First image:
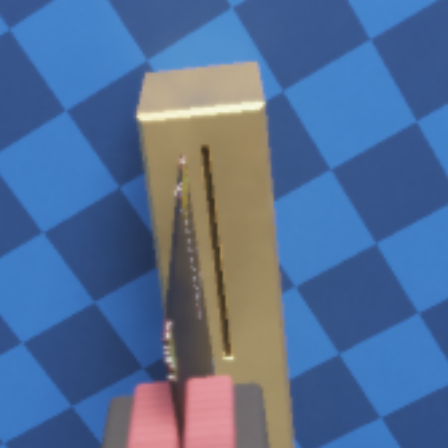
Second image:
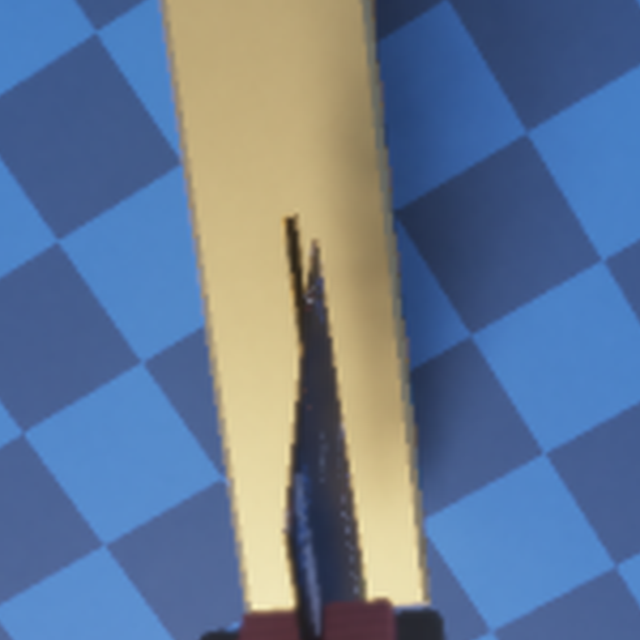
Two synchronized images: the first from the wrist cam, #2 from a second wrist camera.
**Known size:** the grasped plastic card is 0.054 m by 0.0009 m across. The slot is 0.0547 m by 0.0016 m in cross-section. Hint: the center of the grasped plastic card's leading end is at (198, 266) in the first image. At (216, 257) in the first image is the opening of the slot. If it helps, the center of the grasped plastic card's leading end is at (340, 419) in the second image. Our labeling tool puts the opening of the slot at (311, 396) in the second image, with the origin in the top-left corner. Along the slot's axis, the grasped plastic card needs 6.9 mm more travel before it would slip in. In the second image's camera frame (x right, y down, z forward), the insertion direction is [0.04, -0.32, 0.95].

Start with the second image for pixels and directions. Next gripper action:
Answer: Tilt the grasped plastic card's back end 2° nearer to the camera, pivoting on its tip. Shift the grasped plastic card 4.4 mm to the left and 0.6 mm nearer to the camera. Then slide it straight in.
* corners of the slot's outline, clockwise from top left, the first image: (201, 150), (208, 149), (231, 355), (224, 356)
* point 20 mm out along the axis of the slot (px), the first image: (217, 297)
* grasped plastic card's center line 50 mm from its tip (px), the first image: (194, 378)
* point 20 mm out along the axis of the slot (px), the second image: (306, 448)
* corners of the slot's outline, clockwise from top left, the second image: (284, 221), (296, 219), (336, 559), (326, 559)
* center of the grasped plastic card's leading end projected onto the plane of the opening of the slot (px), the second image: (341, 402)
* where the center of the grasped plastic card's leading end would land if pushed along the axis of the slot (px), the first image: (198, 253)
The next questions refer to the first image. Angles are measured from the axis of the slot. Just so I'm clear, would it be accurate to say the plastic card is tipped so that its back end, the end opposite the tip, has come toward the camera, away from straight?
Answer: Yes
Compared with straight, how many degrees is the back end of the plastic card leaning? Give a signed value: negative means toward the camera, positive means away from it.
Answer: -2°
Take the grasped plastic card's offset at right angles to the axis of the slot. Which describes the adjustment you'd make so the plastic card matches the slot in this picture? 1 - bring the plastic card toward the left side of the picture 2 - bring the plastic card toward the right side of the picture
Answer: 2
